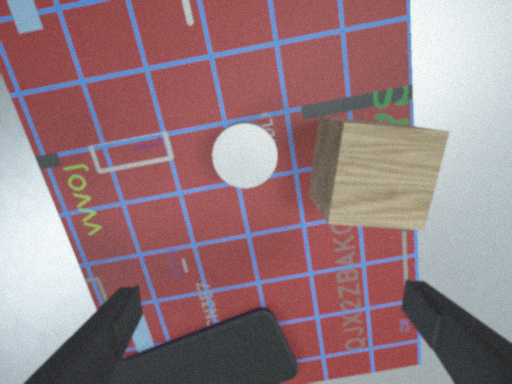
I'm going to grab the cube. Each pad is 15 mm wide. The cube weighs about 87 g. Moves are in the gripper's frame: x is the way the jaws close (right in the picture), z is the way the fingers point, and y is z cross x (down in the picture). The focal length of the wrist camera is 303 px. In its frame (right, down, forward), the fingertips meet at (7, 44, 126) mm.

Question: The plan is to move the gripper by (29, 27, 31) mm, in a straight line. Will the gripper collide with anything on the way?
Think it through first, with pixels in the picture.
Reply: Path of the gripper's tip: (273, 296) to (322, 303)
Height above the table: 92 mm to 61 mm
Nothing is in the way.
Answer: No.

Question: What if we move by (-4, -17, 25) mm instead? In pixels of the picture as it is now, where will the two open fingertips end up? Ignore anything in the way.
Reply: (146, 236) and (372, 232)

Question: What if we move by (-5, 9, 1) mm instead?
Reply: (133, 317) and (388, 311)

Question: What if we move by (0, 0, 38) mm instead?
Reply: (165, 254) and (368, 251)

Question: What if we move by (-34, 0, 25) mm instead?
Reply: (87, 269) and (309, 264)
